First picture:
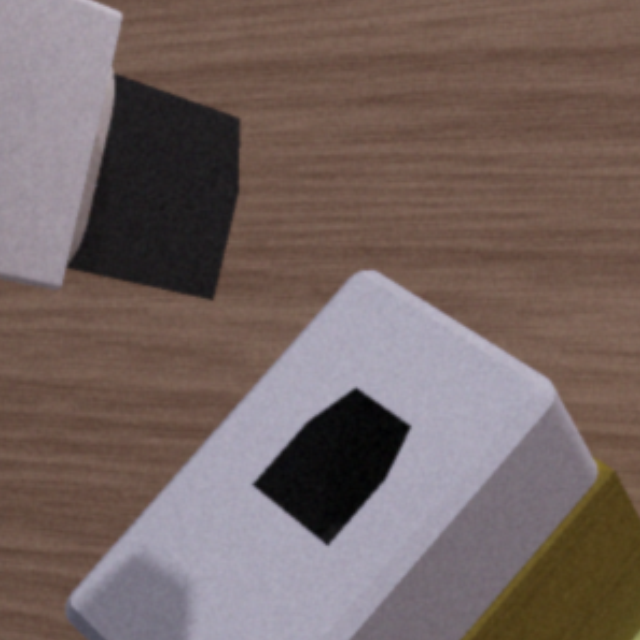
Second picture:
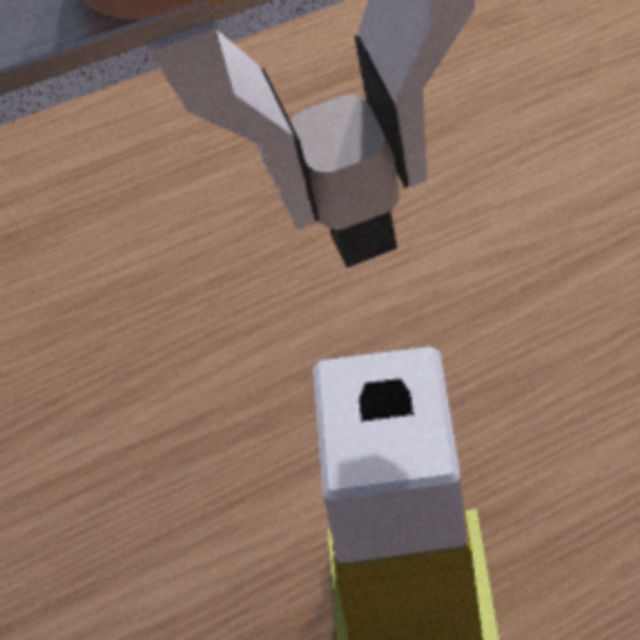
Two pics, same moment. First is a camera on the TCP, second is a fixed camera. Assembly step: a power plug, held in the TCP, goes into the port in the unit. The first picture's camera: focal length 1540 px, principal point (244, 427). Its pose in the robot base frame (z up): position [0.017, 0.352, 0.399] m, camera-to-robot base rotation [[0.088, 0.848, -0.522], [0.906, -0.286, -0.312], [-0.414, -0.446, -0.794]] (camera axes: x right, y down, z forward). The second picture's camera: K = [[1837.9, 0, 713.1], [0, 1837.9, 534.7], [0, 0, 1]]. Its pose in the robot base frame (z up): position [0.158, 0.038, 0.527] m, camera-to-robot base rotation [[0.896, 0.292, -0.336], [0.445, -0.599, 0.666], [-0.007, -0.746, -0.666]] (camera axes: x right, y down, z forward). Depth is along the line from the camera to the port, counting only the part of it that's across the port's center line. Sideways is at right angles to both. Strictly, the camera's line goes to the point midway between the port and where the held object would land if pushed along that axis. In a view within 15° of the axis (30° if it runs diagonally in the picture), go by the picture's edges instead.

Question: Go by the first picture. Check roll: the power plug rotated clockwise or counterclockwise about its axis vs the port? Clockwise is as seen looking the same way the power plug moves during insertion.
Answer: counterclockwise
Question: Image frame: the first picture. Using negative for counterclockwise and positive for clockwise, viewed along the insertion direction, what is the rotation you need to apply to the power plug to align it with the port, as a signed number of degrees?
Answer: +16°
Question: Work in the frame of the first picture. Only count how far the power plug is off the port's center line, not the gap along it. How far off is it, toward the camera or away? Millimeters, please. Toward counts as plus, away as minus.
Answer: -0.9 mm
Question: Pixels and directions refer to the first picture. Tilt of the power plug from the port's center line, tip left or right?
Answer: right
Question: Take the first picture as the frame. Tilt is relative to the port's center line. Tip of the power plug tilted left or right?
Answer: Right
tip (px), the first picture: (186, 201)
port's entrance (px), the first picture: (336, 460)
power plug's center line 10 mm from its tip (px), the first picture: (97, 176)
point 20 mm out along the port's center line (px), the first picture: (259, 370)
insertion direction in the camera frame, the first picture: [0.41, 0.45, 0.79]
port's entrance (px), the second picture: (385, 399)
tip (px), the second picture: (359, 232)
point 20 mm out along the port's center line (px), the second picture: (374, 328)
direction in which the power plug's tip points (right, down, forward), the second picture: [-0.06, 0.39, 0.92]
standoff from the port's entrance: 42.6 mm
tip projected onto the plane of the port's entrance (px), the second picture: (383, 387)
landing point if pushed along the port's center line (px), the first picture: (365, 427)
